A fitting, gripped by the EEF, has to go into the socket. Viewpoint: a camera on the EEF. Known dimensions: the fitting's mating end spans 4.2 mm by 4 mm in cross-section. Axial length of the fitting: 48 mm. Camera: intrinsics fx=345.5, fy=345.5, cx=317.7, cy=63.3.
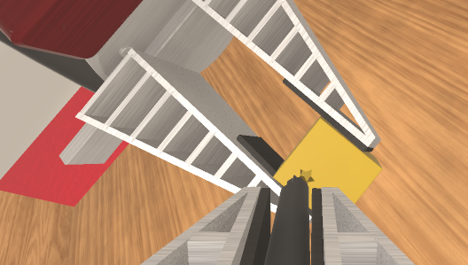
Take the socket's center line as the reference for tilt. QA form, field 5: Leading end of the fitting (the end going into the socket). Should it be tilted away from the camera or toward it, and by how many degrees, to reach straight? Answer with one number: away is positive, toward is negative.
12°

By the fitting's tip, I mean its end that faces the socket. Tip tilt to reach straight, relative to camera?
12° away from the camera.

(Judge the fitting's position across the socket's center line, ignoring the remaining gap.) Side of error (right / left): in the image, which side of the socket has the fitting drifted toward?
Left

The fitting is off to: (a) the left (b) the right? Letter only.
a

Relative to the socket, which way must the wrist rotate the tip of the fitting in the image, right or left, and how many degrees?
Right, 8 degrees

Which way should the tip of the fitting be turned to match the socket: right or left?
Right

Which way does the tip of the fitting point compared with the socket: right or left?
Left

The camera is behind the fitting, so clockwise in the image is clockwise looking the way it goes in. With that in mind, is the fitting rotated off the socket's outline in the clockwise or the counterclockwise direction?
It's rotated off in the clockwise direction.

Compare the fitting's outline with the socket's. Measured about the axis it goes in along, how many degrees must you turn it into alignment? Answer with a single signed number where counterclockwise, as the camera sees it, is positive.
+24 degrees

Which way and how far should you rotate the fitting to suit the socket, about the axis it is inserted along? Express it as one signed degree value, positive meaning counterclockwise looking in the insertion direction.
+24°
